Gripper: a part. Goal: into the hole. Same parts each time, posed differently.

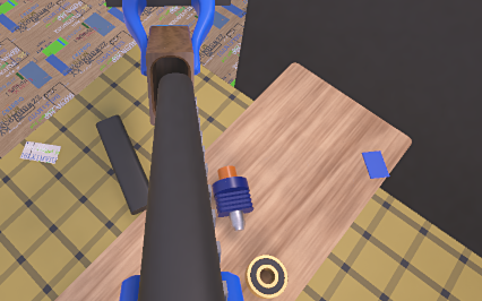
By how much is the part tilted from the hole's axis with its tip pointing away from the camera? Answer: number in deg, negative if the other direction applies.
4
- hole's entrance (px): (171, 90)
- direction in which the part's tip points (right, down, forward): [-0.04, -0.47, 0.88]

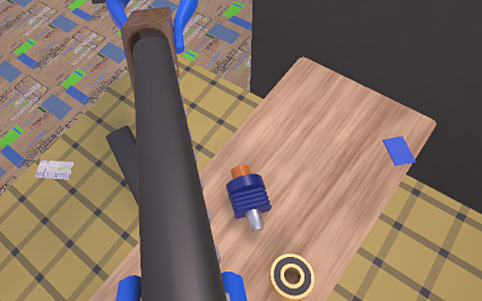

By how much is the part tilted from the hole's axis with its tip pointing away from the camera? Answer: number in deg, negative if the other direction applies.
-9
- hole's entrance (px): (151, 66)
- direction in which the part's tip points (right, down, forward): [-0.14, -0.62, 0.78]

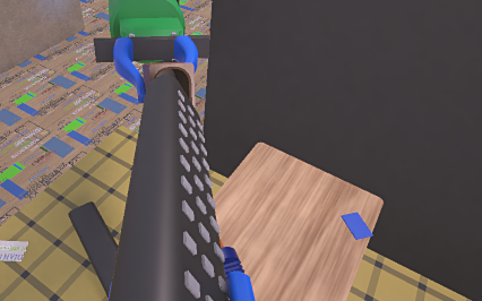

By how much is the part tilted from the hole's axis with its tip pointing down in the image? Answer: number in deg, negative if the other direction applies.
-16
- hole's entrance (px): (173, 102)
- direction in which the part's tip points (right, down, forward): [-0.04, -0.47, 0.88]

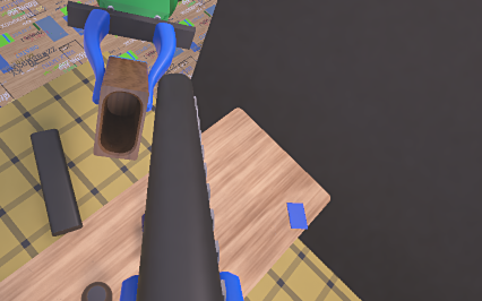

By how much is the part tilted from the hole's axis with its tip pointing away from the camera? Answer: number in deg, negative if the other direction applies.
1
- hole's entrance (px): (120, 125)
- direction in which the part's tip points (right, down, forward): [-0.04, -0.47, 0.88]

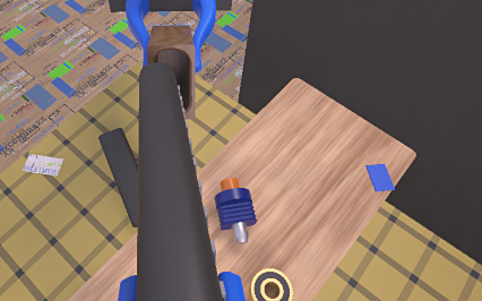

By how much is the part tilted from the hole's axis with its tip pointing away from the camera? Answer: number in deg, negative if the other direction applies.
-3
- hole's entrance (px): (172, 84)
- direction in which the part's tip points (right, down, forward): [-0.11, -0.51, 0.85]

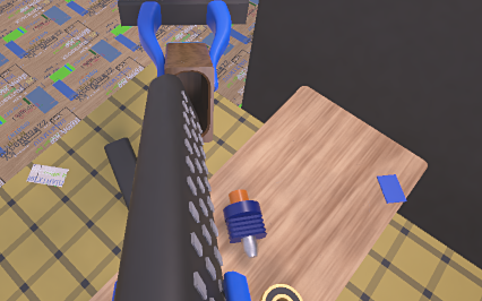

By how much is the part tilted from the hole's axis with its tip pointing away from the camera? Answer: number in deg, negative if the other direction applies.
0
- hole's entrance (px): (189, 107)
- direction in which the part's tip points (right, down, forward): [-0.04, -0.47, 0.88]

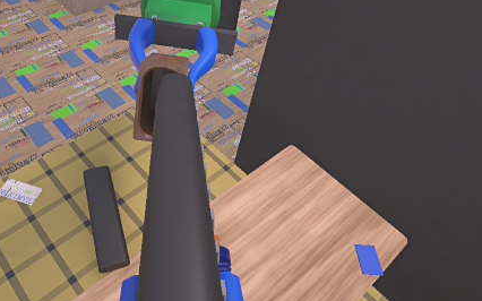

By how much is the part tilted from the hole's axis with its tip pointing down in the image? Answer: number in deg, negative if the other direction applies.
-10
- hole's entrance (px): (159, 104)
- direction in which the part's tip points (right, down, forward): [-0.04, -0.47, 0.88]

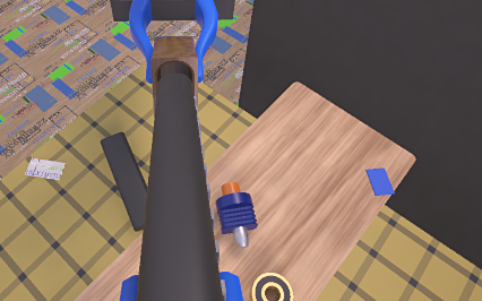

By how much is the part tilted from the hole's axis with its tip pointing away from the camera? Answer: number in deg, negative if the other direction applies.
0
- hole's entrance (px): (175, 95)
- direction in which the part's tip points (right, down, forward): [-0.04, -0.47, 0.88]
